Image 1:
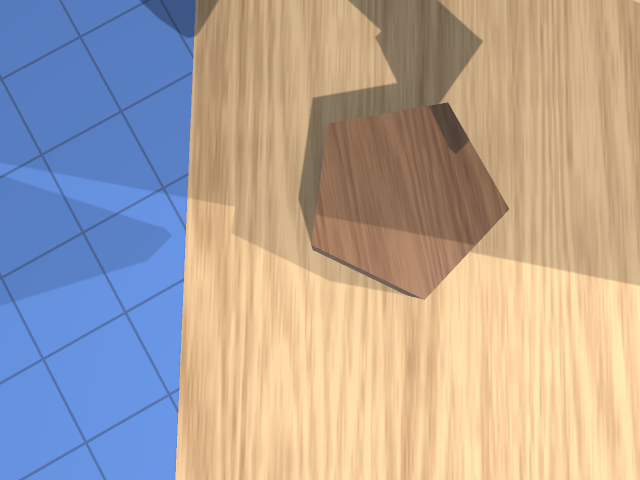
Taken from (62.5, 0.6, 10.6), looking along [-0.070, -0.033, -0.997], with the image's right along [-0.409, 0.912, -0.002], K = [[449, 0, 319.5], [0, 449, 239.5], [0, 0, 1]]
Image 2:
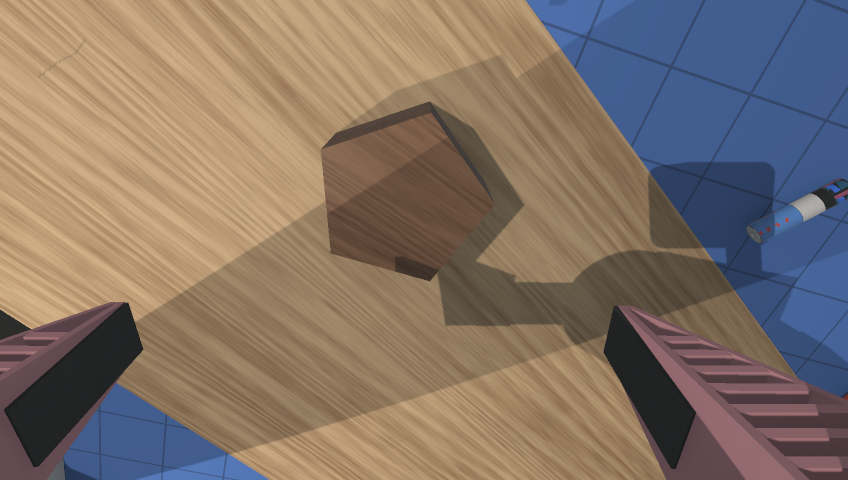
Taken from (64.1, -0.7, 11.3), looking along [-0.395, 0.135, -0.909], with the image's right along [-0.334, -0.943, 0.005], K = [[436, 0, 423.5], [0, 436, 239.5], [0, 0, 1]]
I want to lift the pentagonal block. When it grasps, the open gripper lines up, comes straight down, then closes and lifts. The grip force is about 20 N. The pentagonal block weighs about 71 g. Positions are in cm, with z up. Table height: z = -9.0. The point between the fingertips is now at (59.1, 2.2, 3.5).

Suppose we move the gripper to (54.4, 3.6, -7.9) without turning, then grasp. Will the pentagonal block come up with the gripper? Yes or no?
No

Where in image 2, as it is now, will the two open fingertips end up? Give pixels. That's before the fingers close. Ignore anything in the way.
(303, 271) and (508, 273)

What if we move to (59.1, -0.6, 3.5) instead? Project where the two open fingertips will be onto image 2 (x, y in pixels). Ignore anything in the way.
(249, 289) and (739, 292)

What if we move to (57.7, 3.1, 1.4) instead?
(184, 328) and (556, 330)

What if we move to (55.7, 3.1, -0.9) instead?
(249, 333) and (549, 335)

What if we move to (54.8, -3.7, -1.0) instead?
(445, 295) and (756, 298)

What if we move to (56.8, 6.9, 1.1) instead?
(97, 381) and (438, 383)

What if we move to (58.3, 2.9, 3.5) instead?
(132, 360) and (585, 362)
